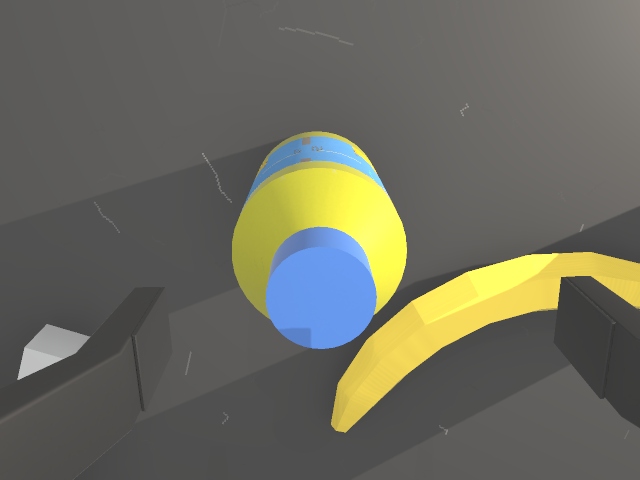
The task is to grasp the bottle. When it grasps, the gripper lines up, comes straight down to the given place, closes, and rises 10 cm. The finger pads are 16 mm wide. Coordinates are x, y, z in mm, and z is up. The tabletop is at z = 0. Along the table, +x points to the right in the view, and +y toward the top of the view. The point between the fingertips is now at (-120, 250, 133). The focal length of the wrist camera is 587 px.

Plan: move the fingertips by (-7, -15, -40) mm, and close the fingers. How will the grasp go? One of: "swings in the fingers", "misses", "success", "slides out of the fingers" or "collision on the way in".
success

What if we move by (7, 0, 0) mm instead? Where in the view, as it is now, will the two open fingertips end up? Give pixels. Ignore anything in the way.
(203, 319) and (591, 309)

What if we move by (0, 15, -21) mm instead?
(183, 226) and (530, 218)

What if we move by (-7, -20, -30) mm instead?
(175, 337) and (480, 329)
